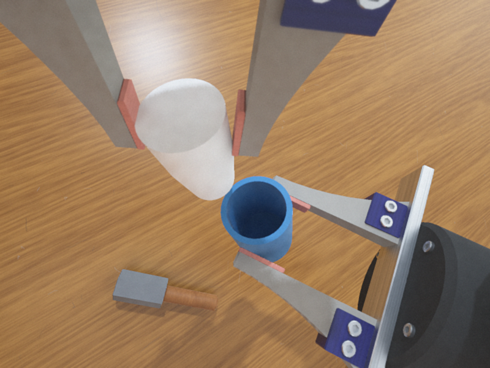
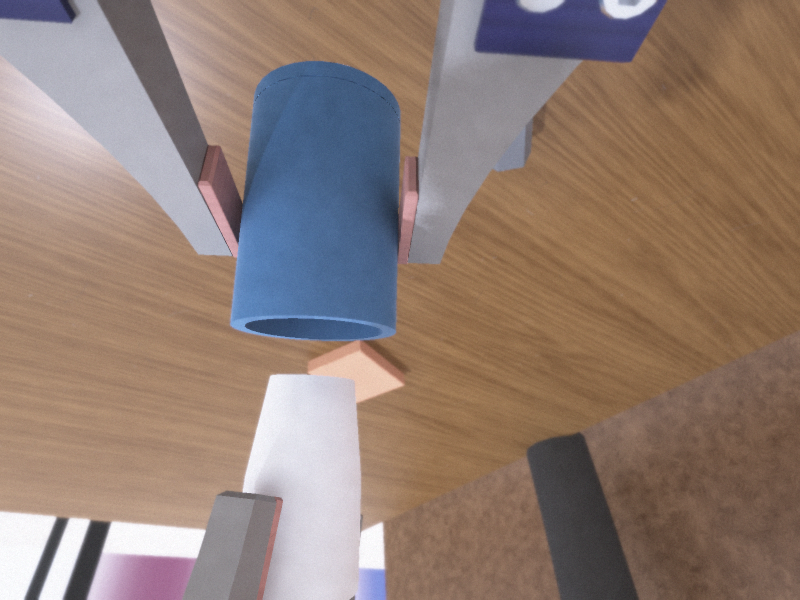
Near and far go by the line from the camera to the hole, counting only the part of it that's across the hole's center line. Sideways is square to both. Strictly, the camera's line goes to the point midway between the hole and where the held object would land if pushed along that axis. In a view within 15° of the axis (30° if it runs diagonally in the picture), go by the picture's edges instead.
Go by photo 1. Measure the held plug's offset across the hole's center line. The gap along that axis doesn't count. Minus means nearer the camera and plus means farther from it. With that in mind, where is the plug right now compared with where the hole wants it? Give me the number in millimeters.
+17.4 mm
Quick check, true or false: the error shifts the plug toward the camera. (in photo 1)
False
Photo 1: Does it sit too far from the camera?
Yes.
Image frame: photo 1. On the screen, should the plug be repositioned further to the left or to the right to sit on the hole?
It should be repositioned further to the right.
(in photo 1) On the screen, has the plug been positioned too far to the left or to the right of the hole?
It has been positioned too far to the left.
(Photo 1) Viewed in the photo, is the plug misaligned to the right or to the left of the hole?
Left
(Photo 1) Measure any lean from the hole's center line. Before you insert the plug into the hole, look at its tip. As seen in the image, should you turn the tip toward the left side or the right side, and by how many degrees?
The right side, 3 degrees
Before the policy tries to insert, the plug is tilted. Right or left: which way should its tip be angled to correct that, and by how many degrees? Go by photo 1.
Right, 3 degrees
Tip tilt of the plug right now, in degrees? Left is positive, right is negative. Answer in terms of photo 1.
+3°
